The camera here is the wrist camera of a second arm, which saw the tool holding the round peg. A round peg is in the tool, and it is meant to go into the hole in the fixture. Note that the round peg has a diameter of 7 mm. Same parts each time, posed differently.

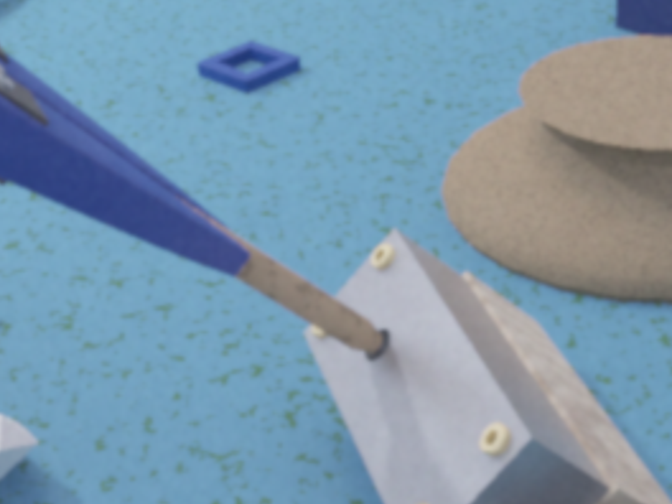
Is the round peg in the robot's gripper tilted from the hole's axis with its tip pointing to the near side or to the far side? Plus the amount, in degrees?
0 deg
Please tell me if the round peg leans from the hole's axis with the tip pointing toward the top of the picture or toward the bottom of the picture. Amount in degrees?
0 deg
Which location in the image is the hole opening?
(377,344)
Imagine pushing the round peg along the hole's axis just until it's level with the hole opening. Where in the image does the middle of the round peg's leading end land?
(377,345)
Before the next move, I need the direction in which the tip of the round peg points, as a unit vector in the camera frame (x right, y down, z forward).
[0.69, 0.45, 0.57]

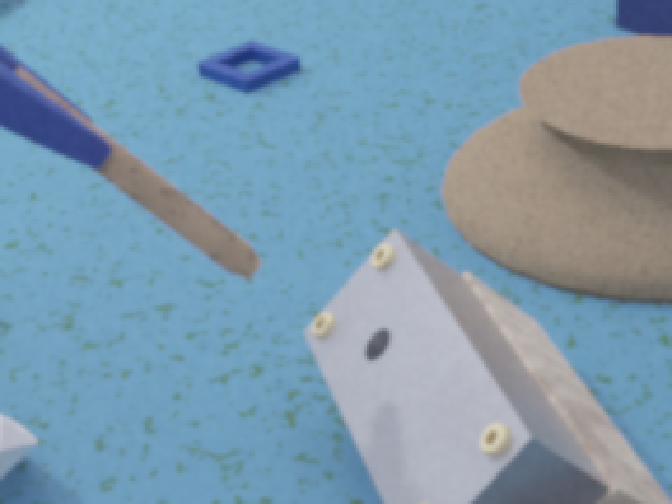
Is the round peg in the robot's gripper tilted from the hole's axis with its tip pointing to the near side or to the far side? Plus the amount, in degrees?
near side, 21 deg
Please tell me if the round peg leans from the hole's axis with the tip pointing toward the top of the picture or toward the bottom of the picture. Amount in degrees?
down, 5 deg
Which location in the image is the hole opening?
(377,344)
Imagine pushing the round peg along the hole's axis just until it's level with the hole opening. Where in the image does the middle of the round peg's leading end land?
(361,337)
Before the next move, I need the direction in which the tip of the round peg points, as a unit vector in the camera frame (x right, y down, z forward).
[0.77, 0.60, 0.23]
